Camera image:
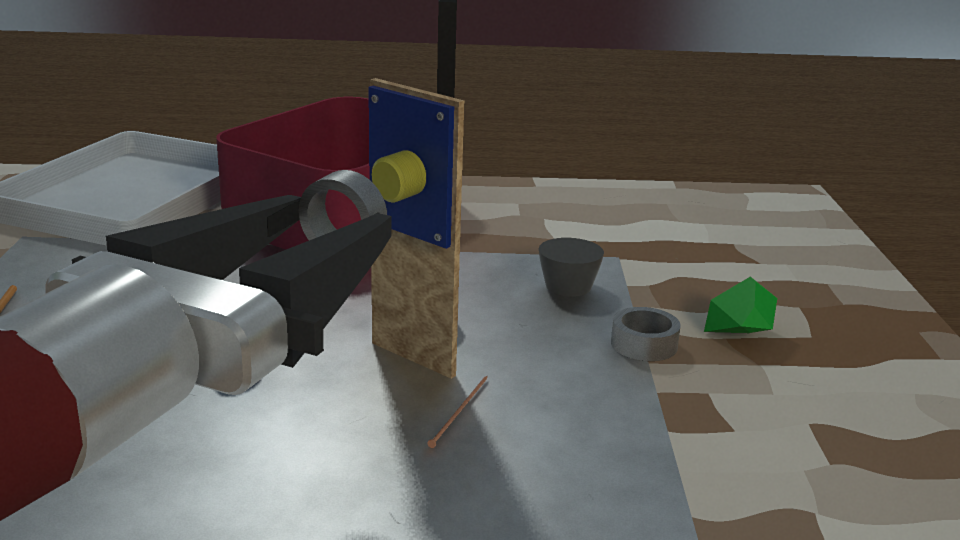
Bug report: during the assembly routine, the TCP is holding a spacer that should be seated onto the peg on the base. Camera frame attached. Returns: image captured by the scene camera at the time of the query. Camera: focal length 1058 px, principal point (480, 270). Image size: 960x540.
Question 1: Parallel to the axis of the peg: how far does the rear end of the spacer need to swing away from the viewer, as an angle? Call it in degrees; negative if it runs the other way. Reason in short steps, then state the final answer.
Leading end at (351, 209)
10 mm back along its center line: (341, 215)
If it were straight, that would be at (337, 214)
The difference has a component of 2.9 px toward the viewer
At about 1.31 px/mm, that's 2.9 / 1.31 = 2.2 mm
Its rear end leans asin(2.2 / 10) = 13° that way, so its leading end points away from the viewer
Final answer: 13

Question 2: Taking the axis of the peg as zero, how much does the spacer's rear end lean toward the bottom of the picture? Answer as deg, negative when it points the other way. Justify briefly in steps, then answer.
Leading end at (351, 209)
10 mm back along its center line: (341, 215)
If it were straight, that would be at (337, 214)
The difference has a component of 2.2 px toward the bottom of the picture
At about 2.02 px/mm, that's 2.2 / 2.02 = 1.1 mm
Its rear end leans asin(1.1 / 10) = 6° that way, so its leading end points toward the top of the picture
Final answer: 6

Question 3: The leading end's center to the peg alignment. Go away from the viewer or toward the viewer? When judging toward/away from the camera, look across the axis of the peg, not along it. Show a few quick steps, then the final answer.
Leading end at (351, 209), peg at (385, 180)
Gap along the axis ≈ 35.7 mm
Pushed straight on, it lands at (399, 191)
Its miss has a component of 9.1 px toward the viewer
Scale that way ≈ 1.3 px/mm
Offset = 9.1 / 1.3 = 7.0 mm
Final answer: Away
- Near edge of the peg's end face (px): (398, 176)
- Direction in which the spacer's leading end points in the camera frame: [0.41, -0.36, 0.84]
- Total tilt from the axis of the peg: 14 deg
